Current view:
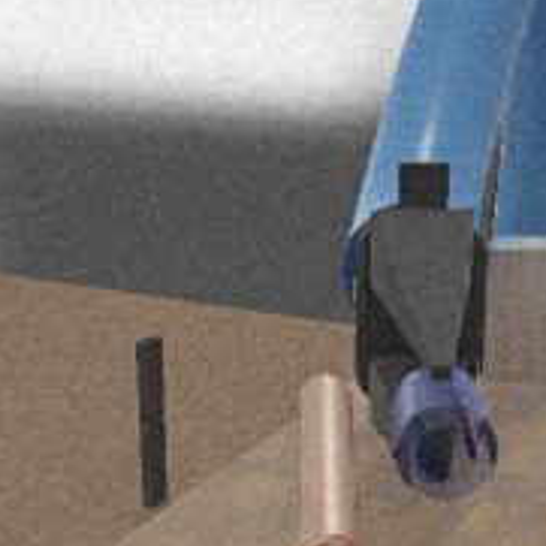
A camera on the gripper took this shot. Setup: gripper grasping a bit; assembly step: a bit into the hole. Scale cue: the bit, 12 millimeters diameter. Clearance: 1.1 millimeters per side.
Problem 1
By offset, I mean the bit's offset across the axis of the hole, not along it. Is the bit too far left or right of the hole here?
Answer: left
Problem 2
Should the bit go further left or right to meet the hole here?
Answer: right
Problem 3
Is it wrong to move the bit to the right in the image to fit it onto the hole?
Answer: No
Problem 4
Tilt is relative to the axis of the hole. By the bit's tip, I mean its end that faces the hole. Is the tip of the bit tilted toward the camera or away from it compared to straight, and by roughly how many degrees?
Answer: Toward the camera, 15.3°
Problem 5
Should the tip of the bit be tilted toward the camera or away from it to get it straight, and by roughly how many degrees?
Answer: Away from the camera, 15.3°
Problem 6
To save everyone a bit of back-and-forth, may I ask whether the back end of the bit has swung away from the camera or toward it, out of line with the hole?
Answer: Away
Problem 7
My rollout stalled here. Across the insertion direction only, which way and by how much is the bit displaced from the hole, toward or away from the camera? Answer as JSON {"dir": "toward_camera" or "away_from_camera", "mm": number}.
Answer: {"dir": "toward_camera", "mm": 16}
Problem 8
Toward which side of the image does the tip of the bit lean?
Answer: Left
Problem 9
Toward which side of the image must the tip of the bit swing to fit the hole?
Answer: Right
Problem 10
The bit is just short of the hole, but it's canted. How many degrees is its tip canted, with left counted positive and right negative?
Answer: +2.8°
